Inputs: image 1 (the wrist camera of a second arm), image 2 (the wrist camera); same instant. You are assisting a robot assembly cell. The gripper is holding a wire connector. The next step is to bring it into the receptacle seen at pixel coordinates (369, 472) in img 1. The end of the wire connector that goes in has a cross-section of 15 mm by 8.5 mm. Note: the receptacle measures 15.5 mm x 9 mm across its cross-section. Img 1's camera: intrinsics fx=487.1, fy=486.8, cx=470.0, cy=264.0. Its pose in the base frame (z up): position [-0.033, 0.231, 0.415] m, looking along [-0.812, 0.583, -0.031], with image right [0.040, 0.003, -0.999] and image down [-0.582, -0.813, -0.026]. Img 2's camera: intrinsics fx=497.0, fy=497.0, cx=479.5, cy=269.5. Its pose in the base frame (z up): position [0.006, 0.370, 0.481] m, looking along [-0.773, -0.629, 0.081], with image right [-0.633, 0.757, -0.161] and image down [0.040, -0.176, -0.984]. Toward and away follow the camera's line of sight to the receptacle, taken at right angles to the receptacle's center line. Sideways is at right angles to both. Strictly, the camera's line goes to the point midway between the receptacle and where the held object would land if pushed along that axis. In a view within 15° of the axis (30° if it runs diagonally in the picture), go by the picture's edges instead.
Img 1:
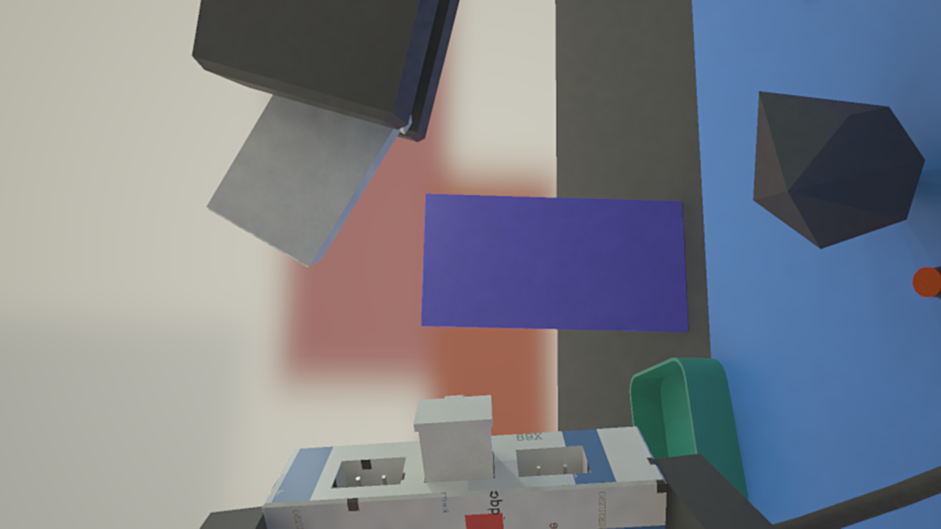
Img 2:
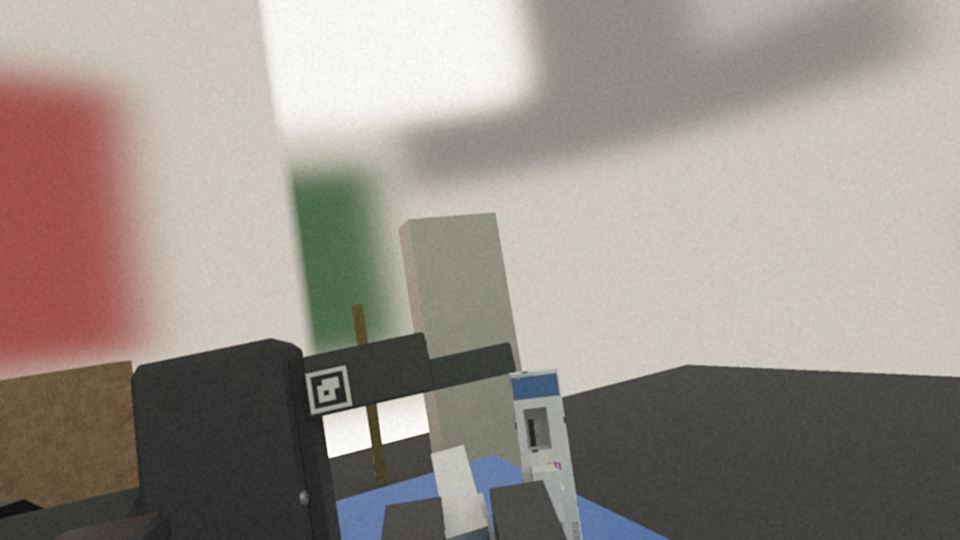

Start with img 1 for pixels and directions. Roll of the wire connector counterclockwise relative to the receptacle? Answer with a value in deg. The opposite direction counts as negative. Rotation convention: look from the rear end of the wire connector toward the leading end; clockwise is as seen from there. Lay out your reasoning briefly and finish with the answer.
Across its leading end, its midline runs from x=218, y=208 to x=314, y=264
Matched to the receptacle, that would run from x=220, y=208 to x=313, y=265
So it's rolled about 4° counterclockwise
Answer: 4
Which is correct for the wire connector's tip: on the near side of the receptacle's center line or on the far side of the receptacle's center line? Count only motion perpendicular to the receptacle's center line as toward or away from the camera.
Near side
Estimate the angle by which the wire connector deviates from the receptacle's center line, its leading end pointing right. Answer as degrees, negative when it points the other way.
-39
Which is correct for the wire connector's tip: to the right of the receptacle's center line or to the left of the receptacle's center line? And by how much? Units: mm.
9.2 mm left
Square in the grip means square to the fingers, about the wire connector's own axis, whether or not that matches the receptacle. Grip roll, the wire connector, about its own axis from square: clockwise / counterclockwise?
Counterclockwise
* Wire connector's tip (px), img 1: x=267, y=236
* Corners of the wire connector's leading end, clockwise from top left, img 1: x=205, y=208, x=230, y=207, x=320, y=261, x=308, y=268
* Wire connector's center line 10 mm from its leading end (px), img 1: x=304, y=176
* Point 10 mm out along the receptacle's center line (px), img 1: x=363, y=434
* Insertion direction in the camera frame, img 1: [0.09, 0.95, 0.29]
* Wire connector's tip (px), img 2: x=451, y=469
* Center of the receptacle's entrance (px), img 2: x=537, y=428
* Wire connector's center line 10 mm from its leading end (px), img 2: x=459, y=500
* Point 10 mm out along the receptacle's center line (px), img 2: x=539, y=432
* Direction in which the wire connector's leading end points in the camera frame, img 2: [-0.23, -0.41, 0.88]
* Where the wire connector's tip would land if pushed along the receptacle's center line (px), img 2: x=470, y=437
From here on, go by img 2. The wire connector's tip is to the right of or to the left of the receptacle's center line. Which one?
Left
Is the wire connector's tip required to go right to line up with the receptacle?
Yes
